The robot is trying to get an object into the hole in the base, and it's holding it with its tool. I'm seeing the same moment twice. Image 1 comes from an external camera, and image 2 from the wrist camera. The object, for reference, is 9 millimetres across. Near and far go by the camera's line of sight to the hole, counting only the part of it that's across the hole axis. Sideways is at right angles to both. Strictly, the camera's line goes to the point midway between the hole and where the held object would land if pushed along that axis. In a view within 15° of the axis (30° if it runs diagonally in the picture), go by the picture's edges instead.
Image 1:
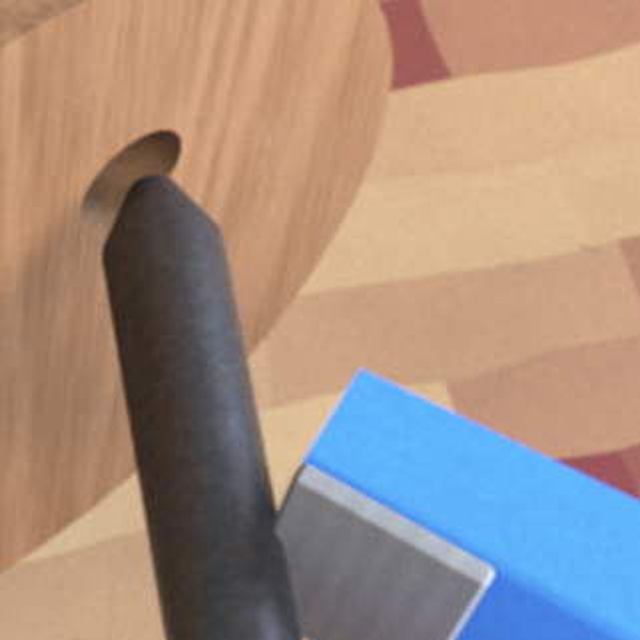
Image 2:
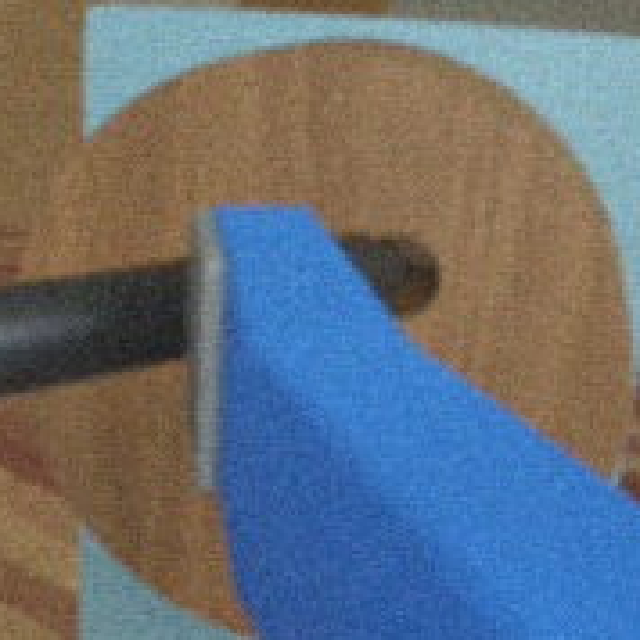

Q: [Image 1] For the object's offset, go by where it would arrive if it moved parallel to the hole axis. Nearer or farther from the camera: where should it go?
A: farther
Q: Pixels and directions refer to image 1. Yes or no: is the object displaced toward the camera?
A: Yes
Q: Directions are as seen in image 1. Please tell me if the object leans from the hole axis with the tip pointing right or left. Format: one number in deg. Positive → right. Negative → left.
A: 25
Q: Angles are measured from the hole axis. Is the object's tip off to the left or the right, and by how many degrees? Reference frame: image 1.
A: The right, 25°
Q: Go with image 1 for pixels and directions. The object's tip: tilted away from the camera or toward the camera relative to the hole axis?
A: away
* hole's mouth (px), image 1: (131, 179)
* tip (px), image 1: (151, 190)
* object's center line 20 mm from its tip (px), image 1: (192, 412)
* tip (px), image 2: (393, 268)
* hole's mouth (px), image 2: (397, 276)
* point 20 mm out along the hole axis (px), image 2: (363, 328)
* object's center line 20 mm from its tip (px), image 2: (259, 294)
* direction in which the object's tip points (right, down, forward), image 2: [0.80, -0.09, 0.59]
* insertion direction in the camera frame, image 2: [0.39, -0.19, 0.90]
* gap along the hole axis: 2.5 mm
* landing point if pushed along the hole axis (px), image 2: (396, 262)
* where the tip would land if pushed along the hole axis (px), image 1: (130, 167)
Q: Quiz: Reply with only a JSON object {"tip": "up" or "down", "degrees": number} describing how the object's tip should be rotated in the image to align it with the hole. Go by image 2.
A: {"tip": "up", "degrees": 2}
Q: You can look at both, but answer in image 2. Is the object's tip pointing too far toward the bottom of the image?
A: Yes
